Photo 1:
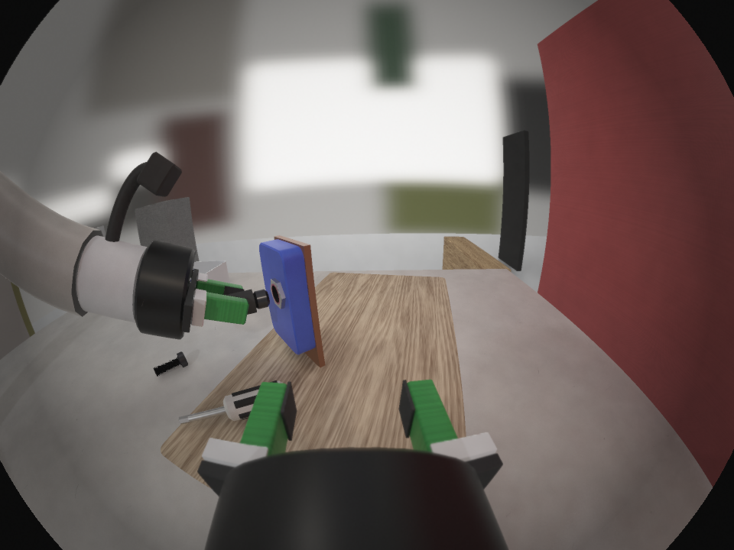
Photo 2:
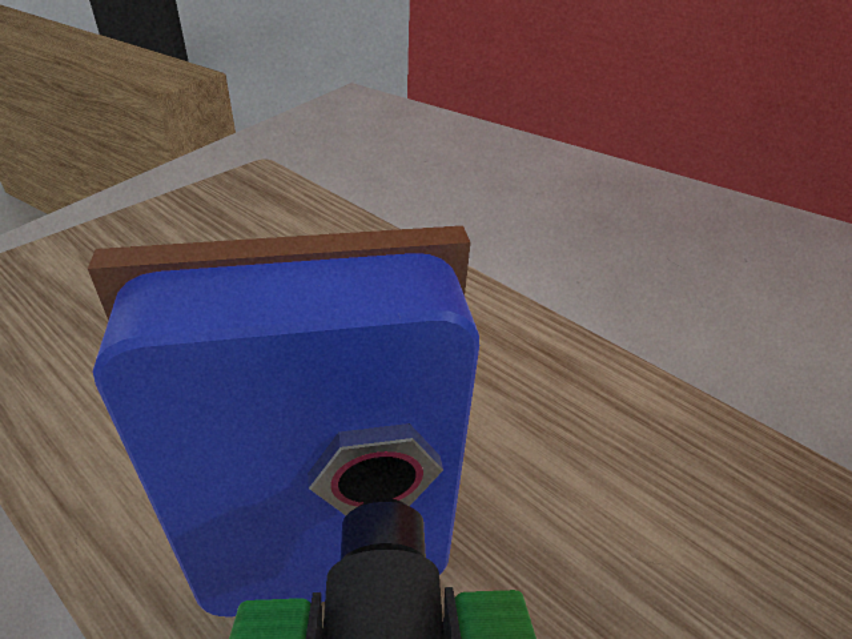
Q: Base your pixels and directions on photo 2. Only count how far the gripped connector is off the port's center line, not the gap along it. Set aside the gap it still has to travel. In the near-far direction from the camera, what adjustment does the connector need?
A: Move it nearer the camera.

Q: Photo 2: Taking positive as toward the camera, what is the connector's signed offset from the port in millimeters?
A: -1.1 mm

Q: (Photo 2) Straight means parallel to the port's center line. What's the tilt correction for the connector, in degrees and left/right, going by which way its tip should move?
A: 7° left
